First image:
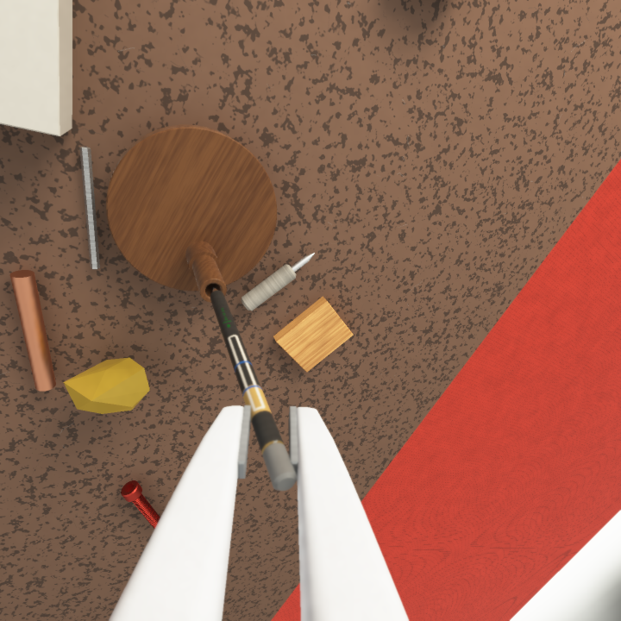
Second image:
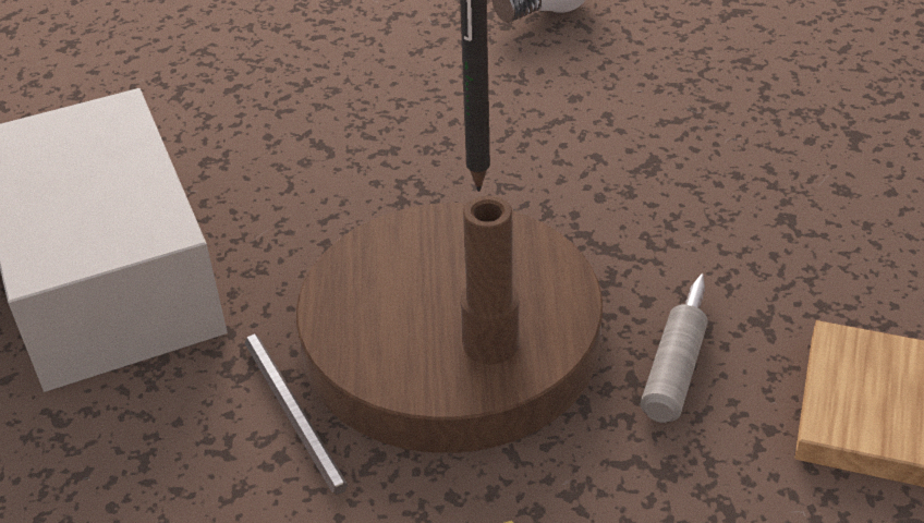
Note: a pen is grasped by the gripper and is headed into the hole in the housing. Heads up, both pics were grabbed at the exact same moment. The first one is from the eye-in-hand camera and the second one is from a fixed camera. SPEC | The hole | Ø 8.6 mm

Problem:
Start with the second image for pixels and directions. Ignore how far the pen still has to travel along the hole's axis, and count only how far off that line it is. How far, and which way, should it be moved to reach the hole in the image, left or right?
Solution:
2 mm right

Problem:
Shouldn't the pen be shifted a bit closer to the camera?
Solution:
Yes

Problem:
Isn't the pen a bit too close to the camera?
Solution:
No

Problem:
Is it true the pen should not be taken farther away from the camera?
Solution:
Yes
